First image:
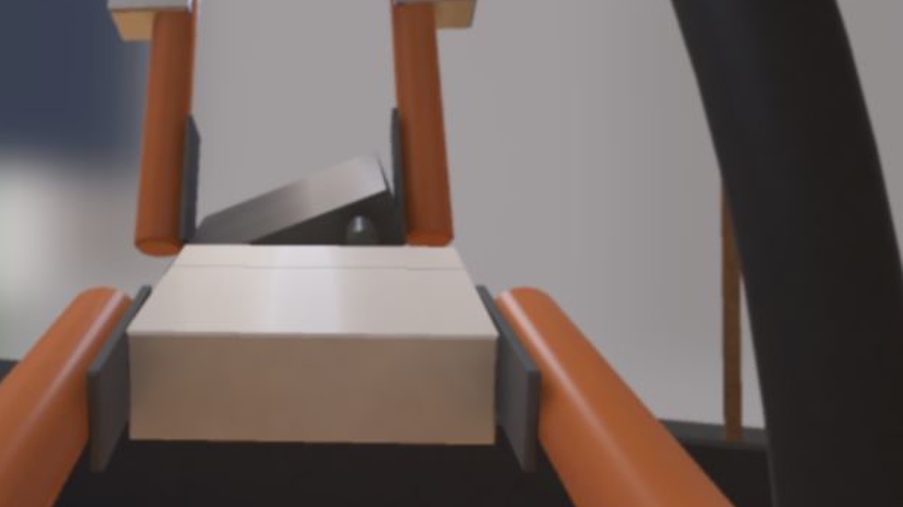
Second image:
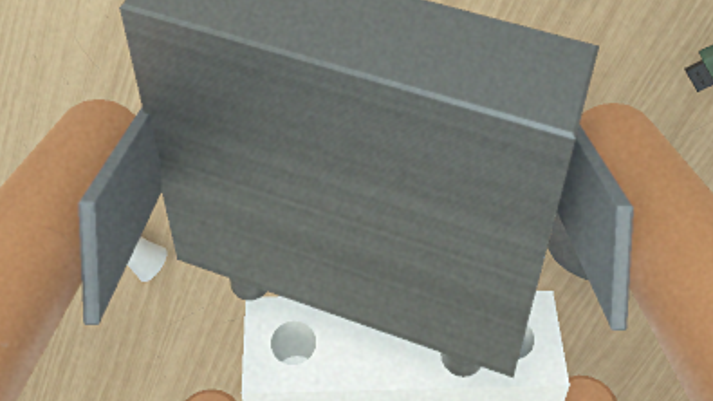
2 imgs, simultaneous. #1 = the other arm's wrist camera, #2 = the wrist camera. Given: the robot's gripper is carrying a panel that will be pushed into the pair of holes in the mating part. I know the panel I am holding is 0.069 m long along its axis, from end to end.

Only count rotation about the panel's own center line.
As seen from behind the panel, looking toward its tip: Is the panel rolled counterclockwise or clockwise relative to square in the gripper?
Clockwise
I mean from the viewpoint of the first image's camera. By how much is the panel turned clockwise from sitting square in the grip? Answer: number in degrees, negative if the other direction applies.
-20
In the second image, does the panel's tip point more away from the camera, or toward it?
Away
